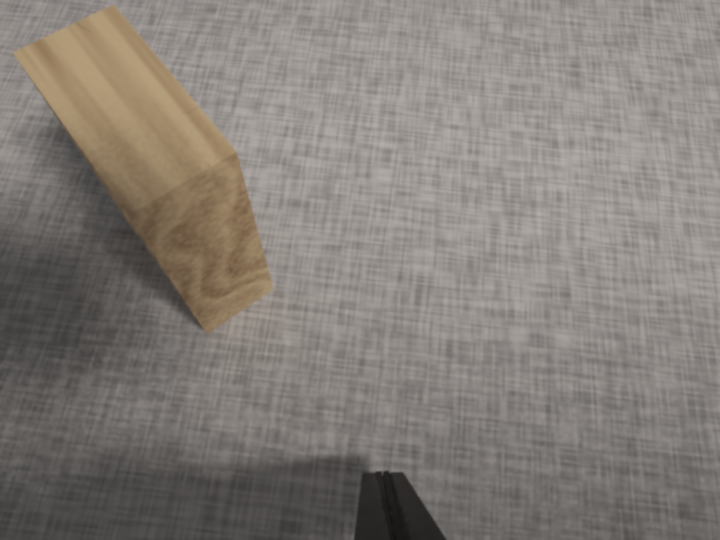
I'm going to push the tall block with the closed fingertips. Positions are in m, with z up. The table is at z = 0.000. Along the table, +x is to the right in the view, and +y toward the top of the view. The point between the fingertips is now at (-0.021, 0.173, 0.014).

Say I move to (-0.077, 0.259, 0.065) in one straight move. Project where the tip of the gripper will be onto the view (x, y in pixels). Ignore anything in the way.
(132, 52)

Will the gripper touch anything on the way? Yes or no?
Yes
